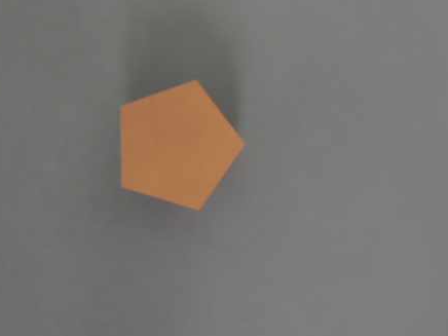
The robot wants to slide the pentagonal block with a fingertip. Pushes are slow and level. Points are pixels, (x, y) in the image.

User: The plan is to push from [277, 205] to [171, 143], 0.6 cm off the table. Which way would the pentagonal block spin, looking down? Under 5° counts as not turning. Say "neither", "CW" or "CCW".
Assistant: neither
